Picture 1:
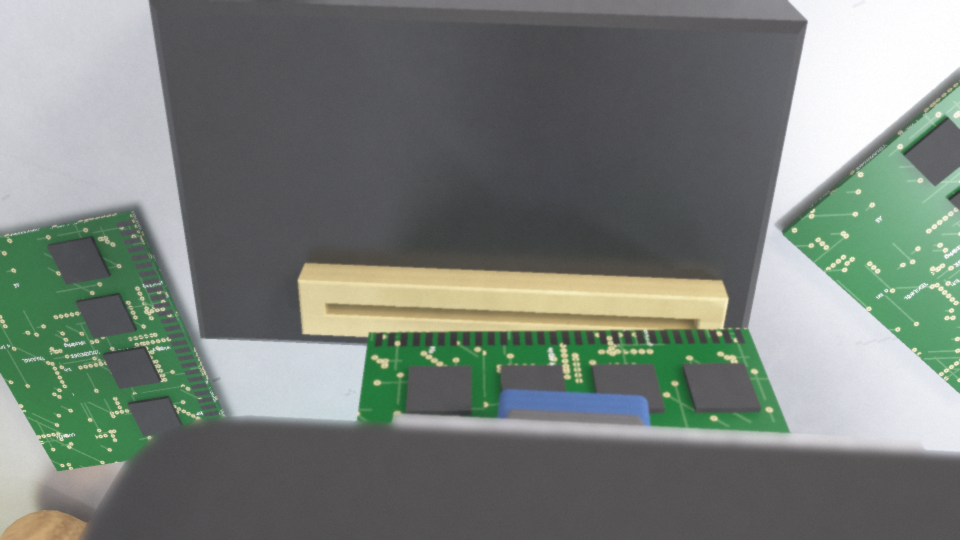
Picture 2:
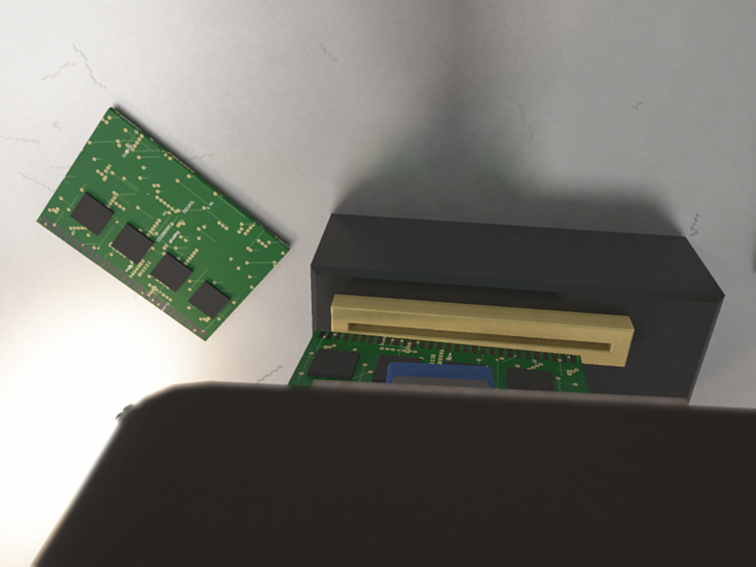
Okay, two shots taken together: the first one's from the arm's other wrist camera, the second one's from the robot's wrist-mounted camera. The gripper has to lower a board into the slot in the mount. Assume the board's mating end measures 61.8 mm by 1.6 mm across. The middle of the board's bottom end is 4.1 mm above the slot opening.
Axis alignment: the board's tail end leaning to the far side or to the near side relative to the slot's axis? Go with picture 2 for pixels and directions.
Near side
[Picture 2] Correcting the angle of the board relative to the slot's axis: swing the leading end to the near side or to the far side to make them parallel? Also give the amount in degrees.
5 degrees to the near side
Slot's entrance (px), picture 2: [477, 337]
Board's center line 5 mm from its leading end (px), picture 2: [442, 355]
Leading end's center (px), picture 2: [444, 344]
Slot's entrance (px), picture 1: [510, 317]
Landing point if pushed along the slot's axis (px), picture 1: [558, 319]
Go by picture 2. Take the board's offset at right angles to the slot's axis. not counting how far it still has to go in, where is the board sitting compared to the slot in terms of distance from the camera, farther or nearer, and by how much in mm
nearer, 0.7 mm
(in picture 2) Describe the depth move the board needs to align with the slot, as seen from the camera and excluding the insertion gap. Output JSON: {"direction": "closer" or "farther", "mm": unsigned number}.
{"direction": "farther", "mm": 0.7}
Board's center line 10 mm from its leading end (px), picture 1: [564, 373]
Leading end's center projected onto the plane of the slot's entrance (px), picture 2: [444, 334]
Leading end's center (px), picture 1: [558, 333]
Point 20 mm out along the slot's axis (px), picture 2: [480, 390]
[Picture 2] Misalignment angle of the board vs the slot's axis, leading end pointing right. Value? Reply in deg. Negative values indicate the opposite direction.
3
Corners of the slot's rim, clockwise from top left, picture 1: [327, 304], [696, 320], [694, 331], [328, 315]
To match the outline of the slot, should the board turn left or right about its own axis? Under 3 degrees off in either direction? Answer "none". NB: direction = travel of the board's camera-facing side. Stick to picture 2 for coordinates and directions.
none
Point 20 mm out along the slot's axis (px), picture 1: [507, 390]
